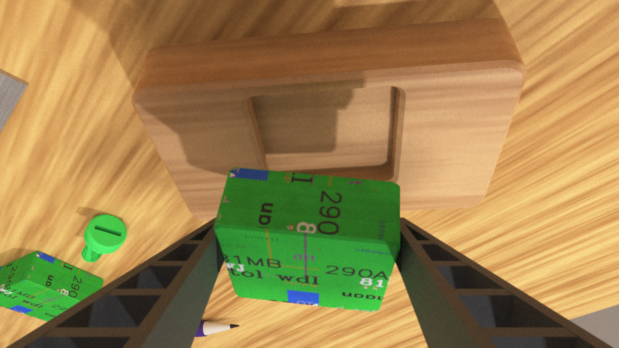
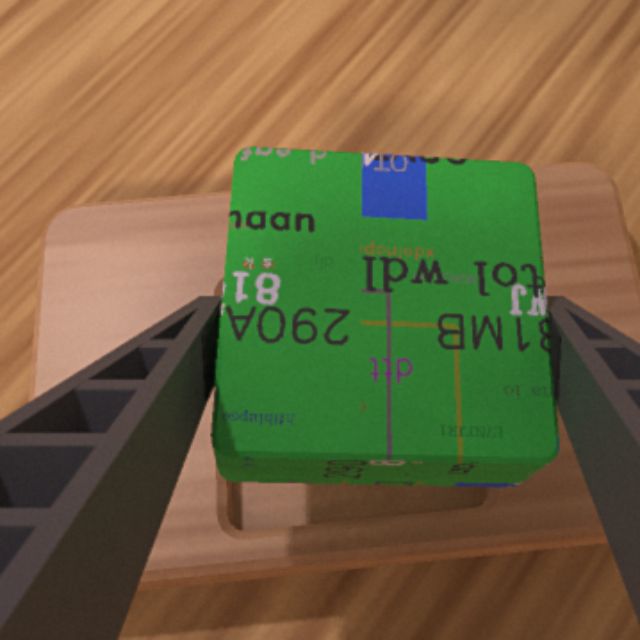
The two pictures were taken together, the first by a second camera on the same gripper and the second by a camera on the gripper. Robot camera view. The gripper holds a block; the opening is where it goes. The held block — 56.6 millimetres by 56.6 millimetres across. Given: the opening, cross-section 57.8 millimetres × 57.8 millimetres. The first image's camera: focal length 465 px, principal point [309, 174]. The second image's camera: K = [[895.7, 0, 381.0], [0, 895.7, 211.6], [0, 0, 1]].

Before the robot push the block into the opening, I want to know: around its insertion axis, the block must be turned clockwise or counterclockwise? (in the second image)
Counterclockwise

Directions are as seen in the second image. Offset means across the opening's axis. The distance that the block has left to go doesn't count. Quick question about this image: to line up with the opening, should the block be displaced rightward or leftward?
It should be displaced leftward.

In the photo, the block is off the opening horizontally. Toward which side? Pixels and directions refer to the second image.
The right side

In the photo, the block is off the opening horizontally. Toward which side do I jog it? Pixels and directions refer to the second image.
The left side

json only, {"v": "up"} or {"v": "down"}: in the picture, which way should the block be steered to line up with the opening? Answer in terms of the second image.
{"v": "down"}

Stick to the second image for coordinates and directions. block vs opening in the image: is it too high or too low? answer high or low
high

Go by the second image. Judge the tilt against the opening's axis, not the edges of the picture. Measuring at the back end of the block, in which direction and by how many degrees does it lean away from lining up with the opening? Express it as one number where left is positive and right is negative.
-7°

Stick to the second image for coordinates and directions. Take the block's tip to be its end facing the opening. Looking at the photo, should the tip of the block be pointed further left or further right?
It should be pointed further right.

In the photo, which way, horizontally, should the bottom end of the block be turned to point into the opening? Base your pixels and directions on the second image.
Right
